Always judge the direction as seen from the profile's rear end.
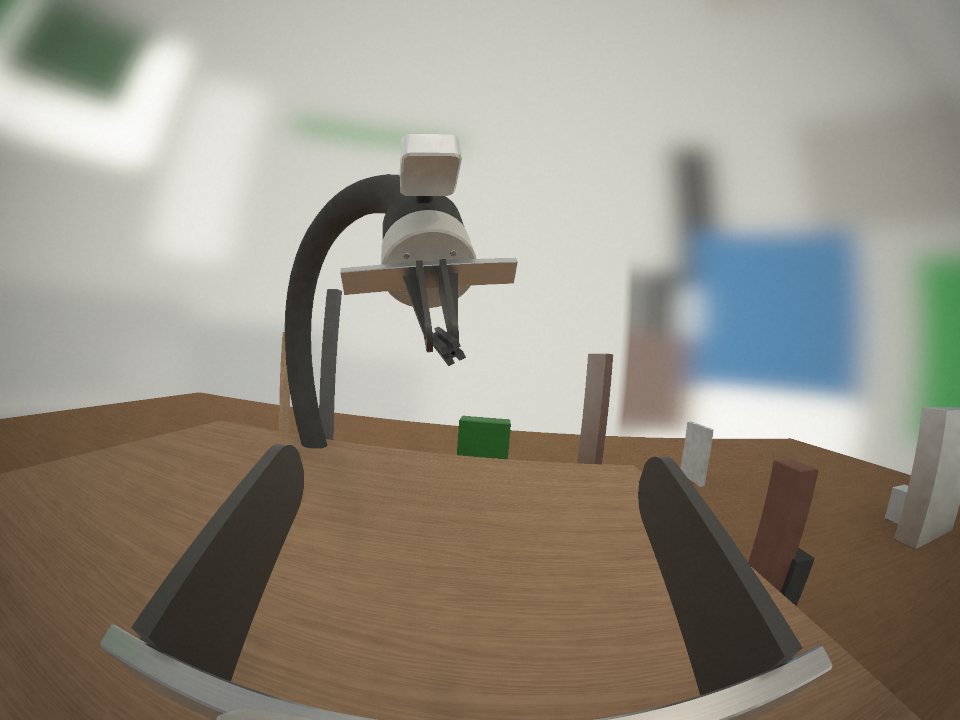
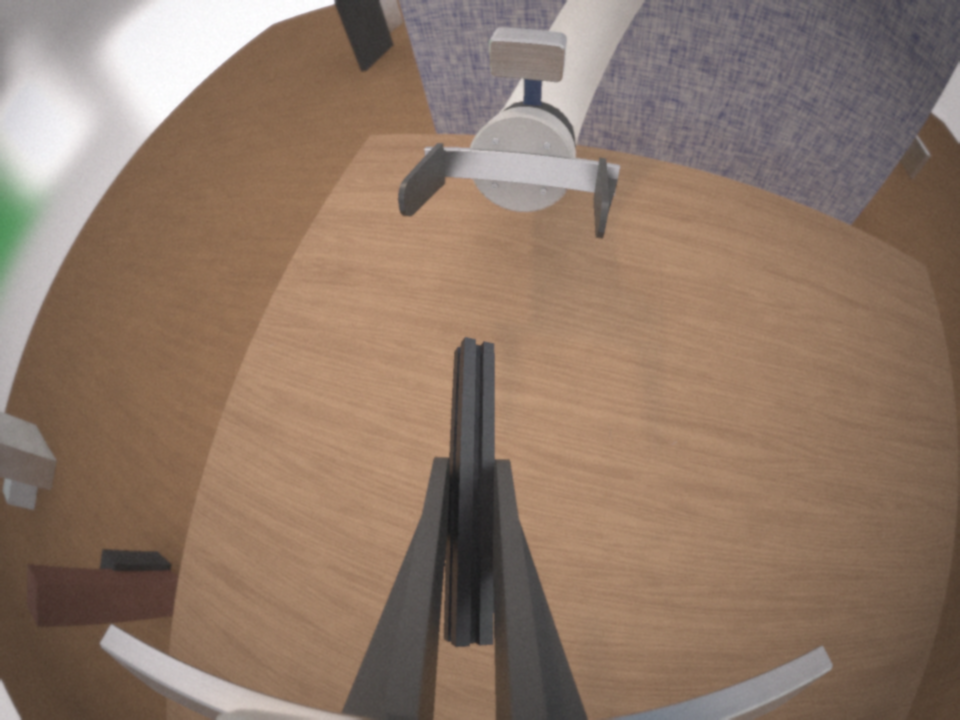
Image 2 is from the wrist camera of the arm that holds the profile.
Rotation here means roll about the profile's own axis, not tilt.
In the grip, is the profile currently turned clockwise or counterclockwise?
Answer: Clockwise
